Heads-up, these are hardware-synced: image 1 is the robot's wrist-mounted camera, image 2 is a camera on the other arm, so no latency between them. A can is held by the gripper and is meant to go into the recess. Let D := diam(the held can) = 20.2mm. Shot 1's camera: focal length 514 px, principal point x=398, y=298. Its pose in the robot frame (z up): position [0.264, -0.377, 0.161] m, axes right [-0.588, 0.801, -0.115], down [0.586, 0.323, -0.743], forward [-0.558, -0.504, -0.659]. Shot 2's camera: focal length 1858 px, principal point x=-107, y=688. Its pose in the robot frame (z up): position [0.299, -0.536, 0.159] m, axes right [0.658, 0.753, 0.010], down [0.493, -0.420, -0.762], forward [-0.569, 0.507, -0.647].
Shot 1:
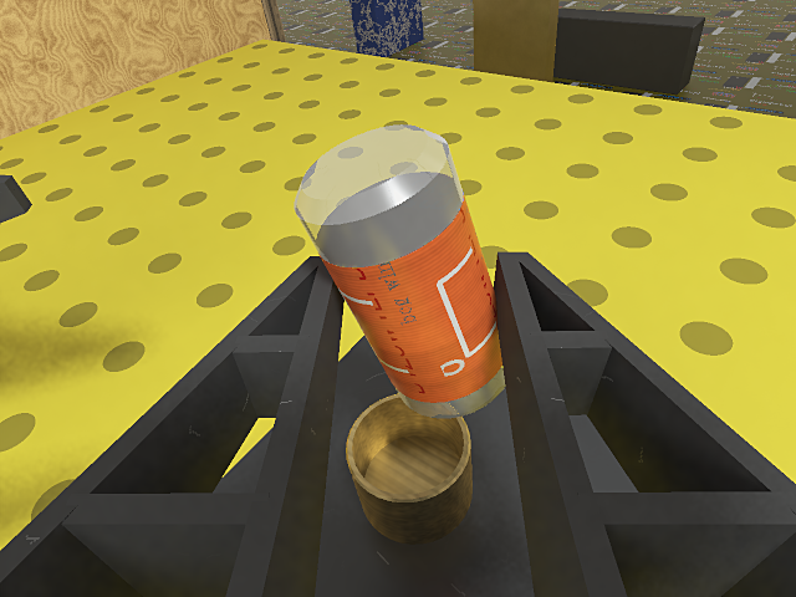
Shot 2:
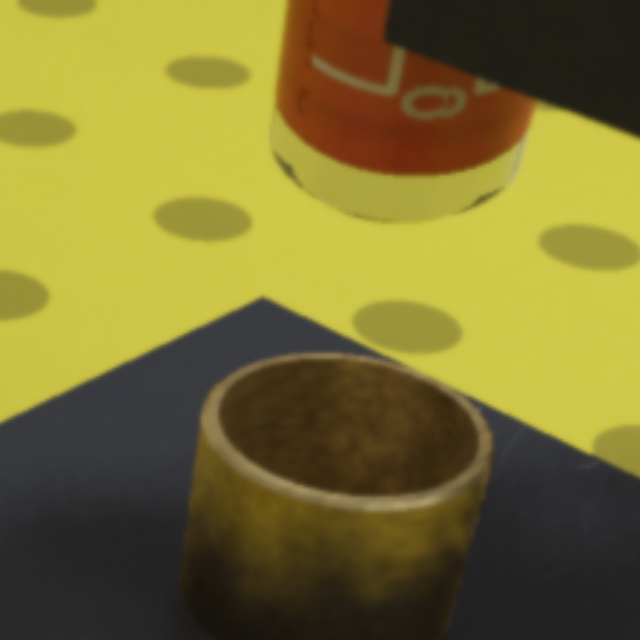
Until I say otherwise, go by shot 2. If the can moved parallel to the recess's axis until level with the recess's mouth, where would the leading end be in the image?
x=351, y=363
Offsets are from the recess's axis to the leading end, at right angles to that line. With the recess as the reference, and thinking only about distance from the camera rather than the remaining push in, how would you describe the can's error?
Further from the camera than the target
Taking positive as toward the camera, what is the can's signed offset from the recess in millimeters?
-10 mm
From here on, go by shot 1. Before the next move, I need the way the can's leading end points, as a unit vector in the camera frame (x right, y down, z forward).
[0.34, 0.71, 0.62]
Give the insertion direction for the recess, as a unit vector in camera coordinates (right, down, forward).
[0.12, 0.74, 0.66]
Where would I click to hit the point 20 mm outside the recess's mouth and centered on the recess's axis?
x=395, y=375
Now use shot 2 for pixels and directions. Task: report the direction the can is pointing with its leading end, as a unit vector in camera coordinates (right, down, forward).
[0.05, 0.60, 0.80]
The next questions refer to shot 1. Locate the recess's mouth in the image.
x=407, y=441
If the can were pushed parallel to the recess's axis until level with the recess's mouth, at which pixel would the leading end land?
x=460, y=437
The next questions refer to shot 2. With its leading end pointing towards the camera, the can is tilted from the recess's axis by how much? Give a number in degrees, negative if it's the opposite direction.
-13
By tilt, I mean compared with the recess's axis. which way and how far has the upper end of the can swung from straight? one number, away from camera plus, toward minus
-13°
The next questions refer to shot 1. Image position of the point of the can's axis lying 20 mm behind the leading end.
x=419, y=288
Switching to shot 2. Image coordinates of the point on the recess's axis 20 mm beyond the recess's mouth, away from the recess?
x=390, y=205
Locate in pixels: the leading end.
x=390, y=160
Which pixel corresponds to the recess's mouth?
x=347, y=423
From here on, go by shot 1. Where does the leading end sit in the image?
x=456, y=374
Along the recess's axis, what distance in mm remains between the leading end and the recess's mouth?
19 mm
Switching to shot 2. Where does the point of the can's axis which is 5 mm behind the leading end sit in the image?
x=400, y=109
